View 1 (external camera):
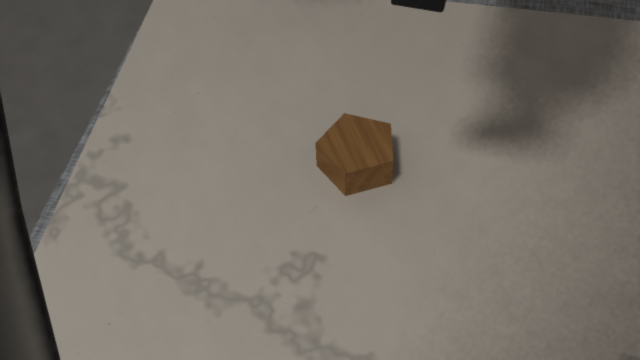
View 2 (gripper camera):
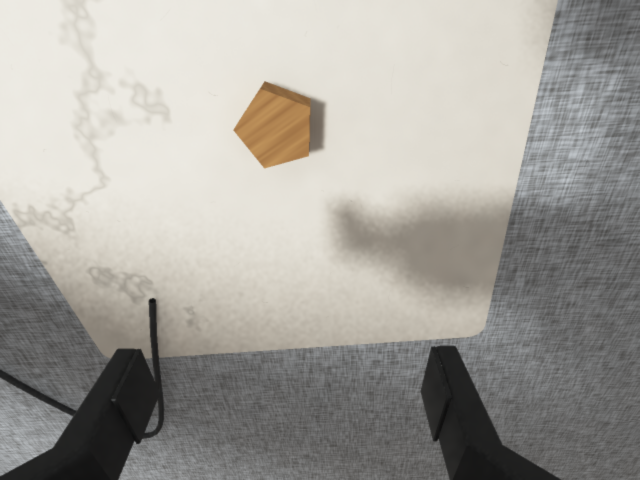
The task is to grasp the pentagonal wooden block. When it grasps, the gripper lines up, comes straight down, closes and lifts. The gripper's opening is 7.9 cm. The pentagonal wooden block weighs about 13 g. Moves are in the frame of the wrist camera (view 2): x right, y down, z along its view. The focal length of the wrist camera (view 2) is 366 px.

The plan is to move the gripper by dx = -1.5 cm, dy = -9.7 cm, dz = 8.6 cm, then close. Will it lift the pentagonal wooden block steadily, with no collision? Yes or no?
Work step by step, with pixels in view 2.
Open fingertips: (199, 127) and (350, 125)
Their height above the table: 1.5 cm
Way in: clear.
The fingers overlap it by 0.4 cm from their tips.
Width at the pads: 3.9 cm
Once gripped, the pads press on it head-on.
Weight: about 13 g
Center of mass: (277, 126), 0.2 cm horizontally from the middle of where it's gripped
The pads can hold that.
Answer: Yes

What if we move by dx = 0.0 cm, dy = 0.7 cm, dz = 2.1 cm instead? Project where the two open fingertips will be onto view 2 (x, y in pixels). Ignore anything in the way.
(178, 369) and (408, 367)

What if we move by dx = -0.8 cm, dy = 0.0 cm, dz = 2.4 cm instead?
(159, 347) and (383, 345)

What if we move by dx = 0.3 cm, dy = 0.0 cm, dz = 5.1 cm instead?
(213, 328) and (397, 327)

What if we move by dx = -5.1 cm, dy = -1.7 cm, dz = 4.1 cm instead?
(70, 292) and (267, 290)
